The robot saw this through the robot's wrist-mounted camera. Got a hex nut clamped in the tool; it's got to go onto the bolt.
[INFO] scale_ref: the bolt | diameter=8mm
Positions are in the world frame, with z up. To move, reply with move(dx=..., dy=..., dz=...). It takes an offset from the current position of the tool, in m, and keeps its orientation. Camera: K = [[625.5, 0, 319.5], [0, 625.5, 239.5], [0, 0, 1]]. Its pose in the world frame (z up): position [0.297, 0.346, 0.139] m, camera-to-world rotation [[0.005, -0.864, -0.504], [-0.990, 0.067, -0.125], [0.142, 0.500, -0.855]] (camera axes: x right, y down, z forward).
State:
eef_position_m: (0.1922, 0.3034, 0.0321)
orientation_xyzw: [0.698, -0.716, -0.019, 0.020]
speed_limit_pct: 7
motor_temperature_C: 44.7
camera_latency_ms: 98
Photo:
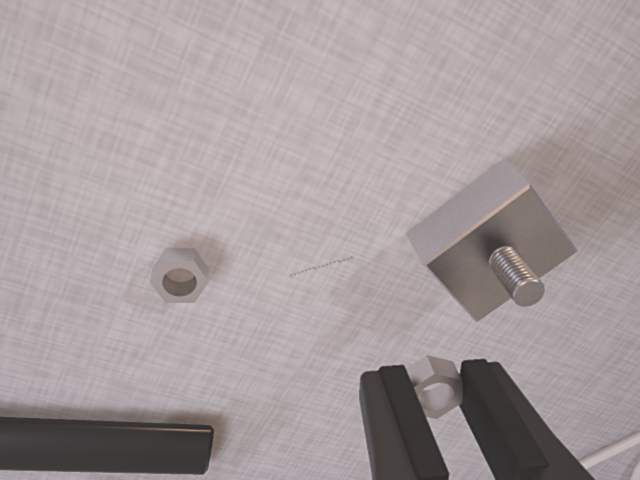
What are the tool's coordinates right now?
(0.1922, 0.3034, 0.0321)

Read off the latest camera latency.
98 ms
